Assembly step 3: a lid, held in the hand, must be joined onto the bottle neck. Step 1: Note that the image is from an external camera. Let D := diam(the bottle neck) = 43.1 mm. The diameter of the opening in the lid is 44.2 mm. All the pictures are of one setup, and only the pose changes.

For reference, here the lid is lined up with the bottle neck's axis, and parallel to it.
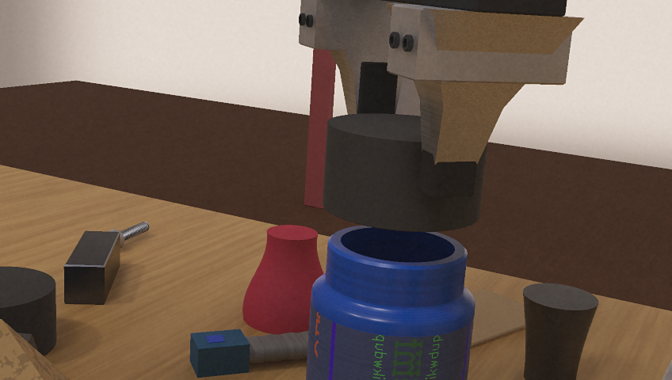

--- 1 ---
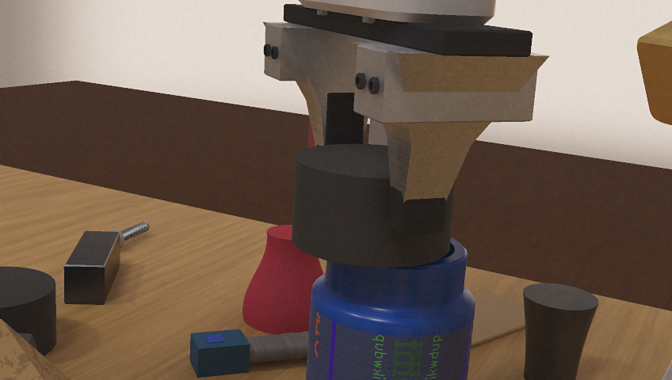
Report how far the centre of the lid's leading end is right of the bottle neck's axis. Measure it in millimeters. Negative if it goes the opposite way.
-8.3
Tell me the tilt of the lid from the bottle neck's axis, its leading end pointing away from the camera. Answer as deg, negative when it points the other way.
0
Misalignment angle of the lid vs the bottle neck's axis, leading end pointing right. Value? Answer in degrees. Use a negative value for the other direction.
1
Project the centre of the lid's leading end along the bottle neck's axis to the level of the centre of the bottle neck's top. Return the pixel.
[370, 245]

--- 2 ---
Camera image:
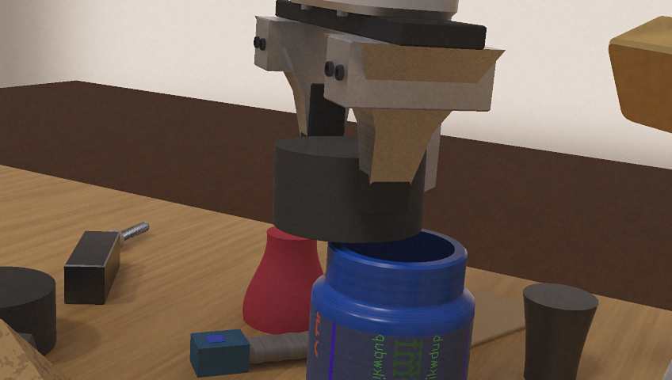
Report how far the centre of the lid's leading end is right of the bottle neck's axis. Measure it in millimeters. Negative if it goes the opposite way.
-16.3
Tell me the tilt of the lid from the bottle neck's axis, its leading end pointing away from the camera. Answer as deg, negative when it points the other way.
-3
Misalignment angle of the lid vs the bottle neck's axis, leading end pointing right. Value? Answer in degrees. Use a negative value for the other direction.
1
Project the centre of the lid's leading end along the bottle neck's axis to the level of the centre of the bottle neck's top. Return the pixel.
[346, 229]

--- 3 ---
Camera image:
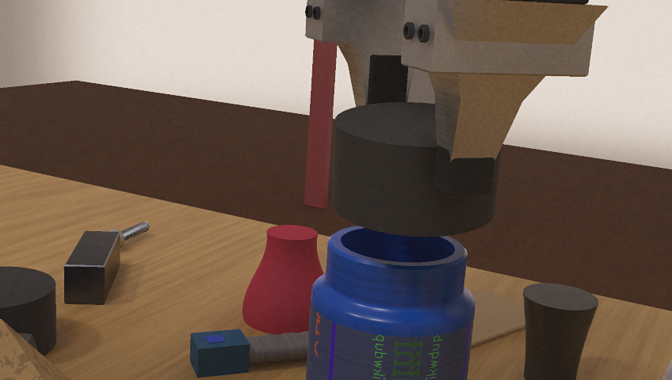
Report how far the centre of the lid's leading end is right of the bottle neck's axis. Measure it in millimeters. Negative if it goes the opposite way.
3.7
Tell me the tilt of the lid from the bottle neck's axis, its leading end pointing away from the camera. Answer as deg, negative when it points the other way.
6
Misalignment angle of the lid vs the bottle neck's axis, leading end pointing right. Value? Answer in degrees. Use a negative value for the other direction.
2
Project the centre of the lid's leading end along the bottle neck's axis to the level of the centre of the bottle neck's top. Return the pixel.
[409, 251]

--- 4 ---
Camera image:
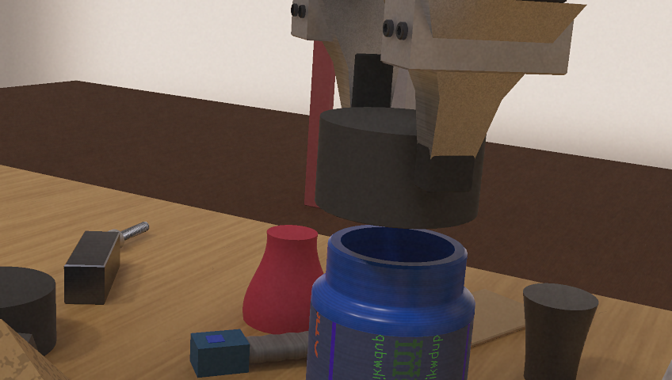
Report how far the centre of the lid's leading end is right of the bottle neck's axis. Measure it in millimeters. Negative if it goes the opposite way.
-1.5
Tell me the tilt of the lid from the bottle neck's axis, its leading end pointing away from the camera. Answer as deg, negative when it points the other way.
0
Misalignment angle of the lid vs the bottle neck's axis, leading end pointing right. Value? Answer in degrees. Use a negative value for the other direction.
0
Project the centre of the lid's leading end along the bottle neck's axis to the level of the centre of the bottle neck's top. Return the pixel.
[391, 251]

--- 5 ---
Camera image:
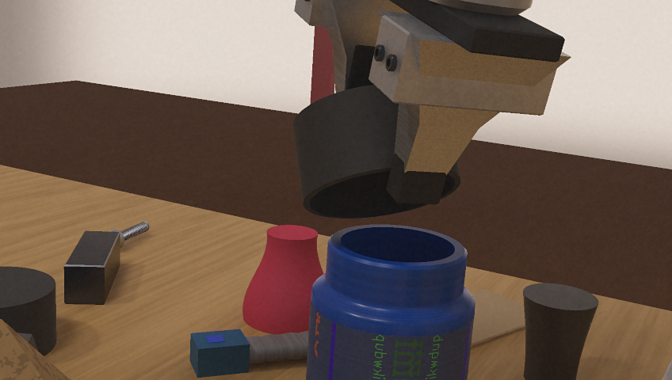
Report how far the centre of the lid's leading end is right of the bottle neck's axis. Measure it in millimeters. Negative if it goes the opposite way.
-5.9
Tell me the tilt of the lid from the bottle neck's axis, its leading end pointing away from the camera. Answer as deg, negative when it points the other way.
-31
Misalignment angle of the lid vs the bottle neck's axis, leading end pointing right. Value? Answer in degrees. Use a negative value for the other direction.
14
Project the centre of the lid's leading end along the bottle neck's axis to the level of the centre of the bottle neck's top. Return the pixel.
[378, 245]

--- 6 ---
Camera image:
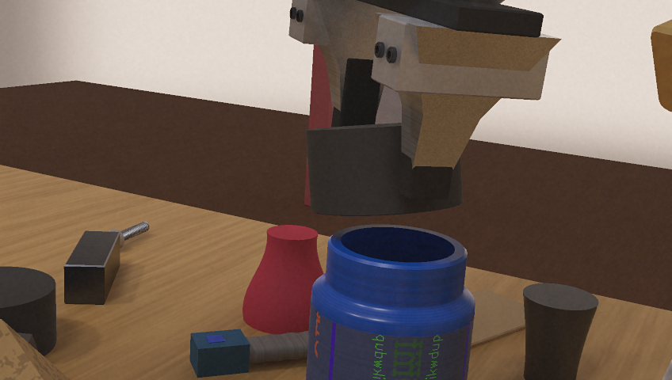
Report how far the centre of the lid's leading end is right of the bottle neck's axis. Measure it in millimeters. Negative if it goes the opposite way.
-4.4
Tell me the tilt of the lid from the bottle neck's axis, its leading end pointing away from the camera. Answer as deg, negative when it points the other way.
-8
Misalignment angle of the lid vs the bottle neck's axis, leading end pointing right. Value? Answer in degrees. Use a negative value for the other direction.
8
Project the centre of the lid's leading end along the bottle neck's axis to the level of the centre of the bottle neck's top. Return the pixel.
[384, 234]

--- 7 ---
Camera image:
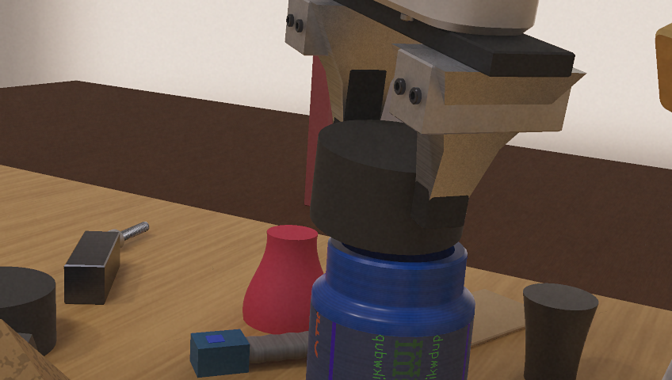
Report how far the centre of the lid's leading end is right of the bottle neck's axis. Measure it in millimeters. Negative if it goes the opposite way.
-4.2
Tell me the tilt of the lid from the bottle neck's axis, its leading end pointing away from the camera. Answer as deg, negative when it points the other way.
7
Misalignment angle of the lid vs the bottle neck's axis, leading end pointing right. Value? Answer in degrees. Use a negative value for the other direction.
-4
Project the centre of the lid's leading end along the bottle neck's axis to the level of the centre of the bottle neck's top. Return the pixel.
[384, 238]
